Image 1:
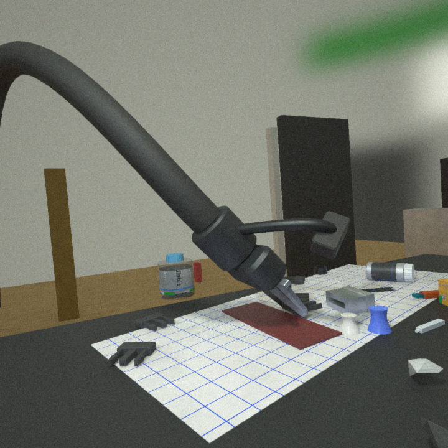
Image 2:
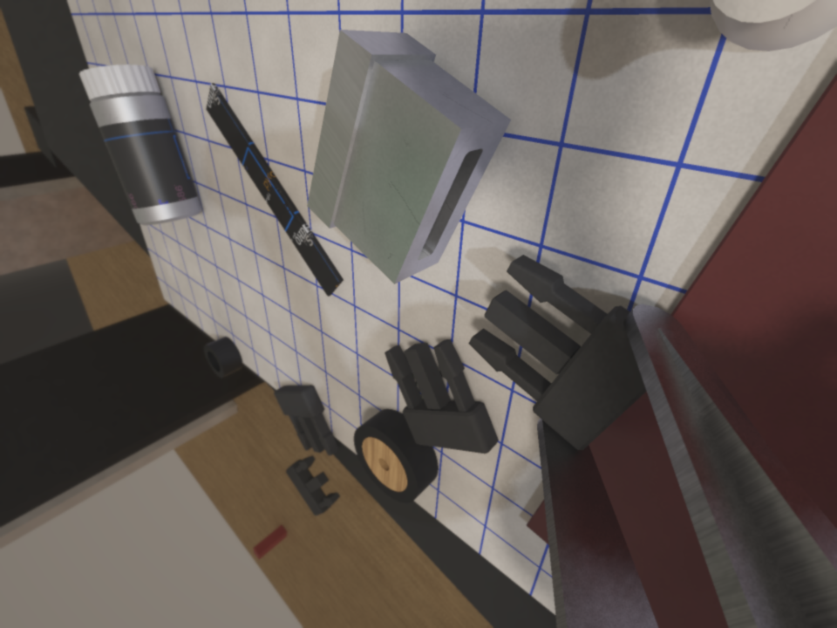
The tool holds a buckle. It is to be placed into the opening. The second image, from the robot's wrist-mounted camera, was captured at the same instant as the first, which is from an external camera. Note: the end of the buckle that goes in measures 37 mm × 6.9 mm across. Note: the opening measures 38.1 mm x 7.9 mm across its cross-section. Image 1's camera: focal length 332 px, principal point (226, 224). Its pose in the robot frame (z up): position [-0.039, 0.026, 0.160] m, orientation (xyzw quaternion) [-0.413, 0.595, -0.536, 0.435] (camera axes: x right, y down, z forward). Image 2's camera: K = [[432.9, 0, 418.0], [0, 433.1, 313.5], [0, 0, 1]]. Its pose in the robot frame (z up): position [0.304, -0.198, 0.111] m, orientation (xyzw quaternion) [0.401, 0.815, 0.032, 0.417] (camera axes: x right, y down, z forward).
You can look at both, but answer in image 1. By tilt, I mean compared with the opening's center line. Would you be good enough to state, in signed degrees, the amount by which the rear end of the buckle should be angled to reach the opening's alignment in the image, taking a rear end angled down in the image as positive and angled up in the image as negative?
-2°
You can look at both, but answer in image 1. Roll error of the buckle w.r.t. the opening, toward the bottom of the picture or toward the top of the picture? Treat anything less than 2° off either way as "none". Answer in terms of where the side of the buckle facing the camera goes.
none
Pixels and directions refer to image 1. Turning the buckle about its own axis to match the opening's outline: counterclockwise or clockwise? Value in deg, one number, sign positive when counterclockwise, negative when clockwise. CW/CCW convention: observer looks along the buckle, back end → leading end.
0
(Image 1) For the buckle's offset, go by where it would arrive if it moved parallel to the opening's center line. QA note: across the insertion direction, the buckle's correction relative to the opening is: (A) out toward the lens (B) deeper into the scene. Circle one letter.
A
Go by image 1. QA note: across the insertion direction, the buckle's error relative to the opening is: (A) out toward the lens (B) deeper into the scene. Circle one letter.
B
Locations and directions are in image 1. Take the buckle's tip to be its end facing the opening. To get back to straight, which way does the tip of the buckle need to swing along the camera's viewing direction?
Toward the camera
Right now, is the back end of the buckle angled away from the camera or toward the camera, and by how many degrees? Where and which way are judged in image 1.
Toward the camera, 5 degrees
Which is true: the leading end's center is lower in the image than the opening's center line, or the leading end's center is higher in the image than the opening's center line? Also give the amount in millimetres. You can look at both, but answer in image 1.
higher, 4.2 mm
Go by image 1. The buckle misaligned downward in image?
No
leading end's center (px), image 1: (314, 302)
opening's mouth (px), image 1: (336, 302)
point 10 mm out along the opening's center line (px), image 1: (330, 303)
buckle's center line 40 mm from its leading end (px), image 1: (291, 308)
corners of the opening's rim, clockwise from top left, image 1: (328, 296), (344, 302), (344, 308), (328, 301)
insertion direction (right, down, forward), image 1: [0.96, -0.08, 0.28]
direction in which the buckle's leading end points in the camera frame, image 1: [0.92, -0.09, 0.37]
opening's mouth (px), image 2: (447, 209)
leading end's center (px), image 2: (494, 302)
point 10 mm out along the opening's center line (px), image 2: (472, 231)
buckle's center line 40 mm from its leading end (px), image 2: (614, 395)
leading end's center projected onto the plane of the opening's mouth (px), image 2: (431, 244)
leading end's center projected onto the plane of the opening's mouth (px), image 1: (330, 300)
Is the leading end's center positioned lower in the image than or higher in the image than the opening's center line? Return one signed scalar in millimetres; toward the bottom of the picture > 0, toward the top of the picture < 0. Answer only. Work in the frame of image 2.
10.7
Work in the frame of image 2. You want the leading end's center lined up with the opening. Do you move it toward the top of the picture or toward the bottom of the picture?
up
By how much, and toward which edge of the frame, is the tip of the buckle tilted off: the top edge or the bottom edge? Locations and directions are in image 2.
5° toward the bottom edge
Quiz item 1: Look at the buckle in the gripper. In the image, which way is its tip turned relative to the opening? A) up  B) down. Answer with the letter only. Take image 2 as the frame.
B
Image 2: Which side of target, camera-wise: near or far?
Far.
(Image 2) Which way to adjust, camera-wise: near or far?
Near.
